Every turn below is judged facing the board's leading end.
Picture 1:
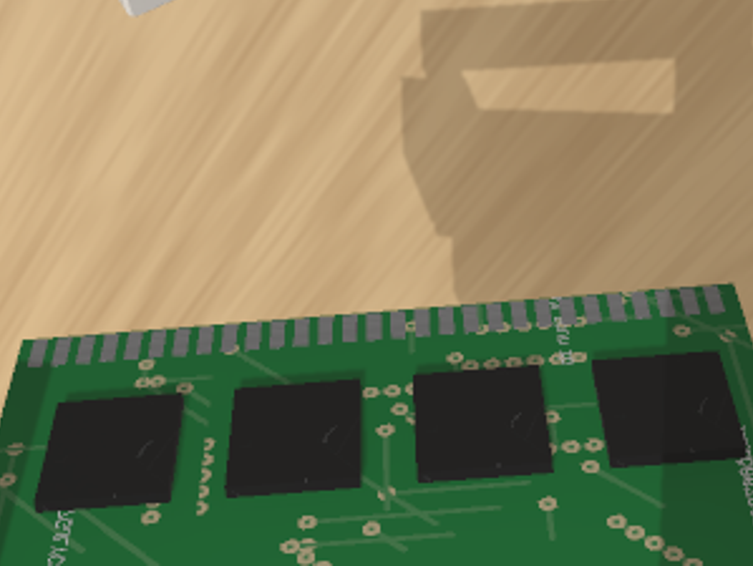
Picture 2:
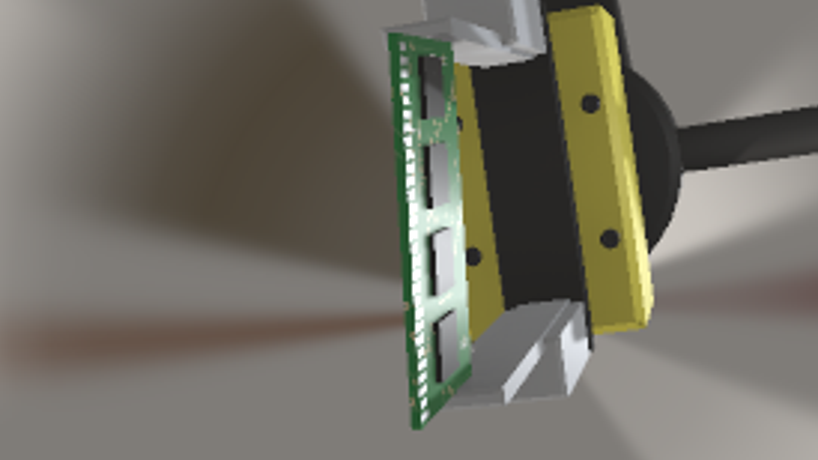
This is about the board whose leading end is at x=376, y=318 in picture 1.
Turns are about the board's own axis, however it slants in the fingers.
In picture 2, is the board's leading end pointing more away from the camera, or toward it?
Toward

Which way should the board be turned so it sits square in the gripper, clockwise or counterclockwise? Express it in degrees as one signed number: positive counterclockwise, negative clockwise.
5

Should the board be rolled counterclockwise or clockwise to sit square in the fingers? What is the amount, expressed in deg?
Counterclockwise, 5 degrees
